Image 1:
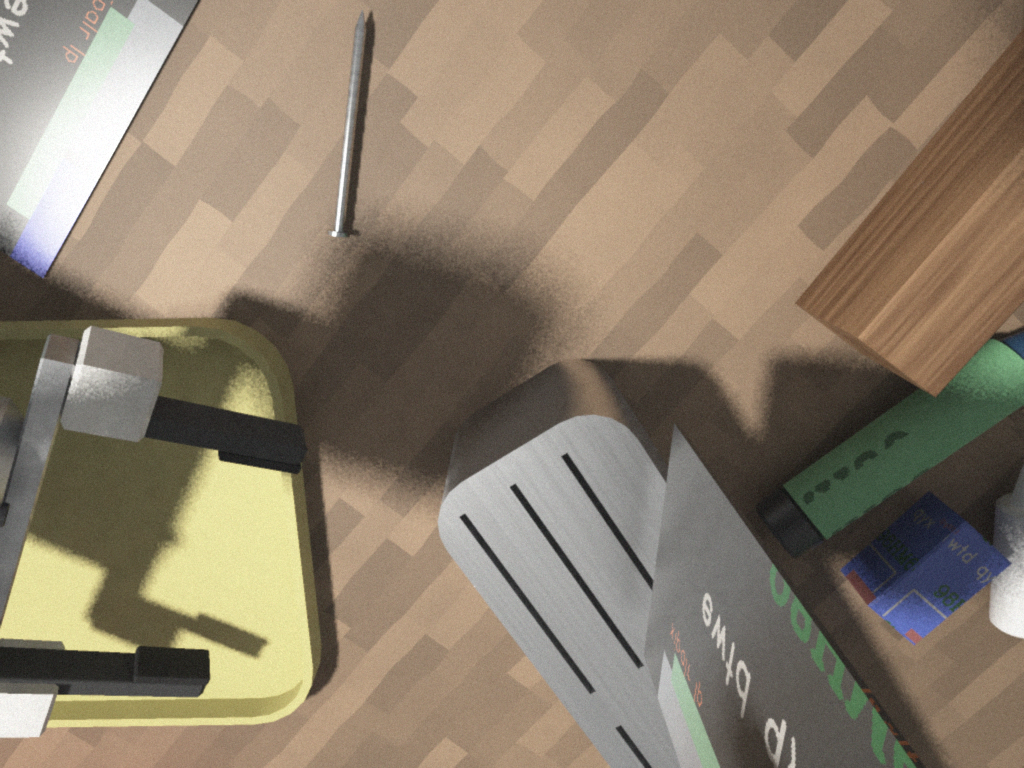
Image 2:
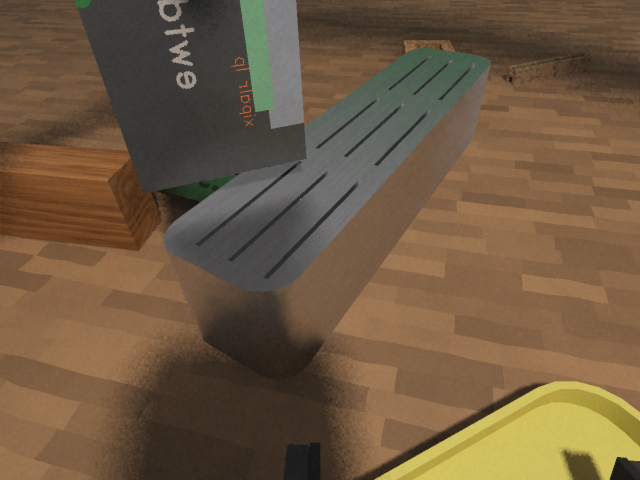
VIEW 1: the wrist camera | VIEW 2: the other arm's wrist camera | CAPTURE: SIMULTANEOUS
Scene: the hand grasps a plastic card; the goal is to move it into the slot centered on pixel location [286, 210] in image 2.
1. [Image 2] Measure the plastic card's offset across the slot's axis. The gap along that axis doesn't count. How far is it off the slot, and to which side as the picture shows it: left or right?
16 mm to the left
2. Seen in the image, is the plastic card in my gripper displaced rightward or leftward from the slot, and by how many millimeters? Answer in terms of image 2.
Leftward, 16 mm
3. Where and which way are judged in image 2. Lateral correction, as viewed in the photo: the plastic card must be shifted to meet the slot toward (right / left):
Right
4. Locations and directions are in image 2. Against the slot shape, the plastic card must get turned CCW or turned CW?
CCW
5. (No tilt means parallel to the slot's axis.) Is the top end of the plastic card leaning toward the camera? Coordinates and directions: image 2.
No
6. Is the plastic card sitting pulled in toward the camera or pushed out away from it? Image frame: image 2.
Pushed out away from the camera, 12 mm.
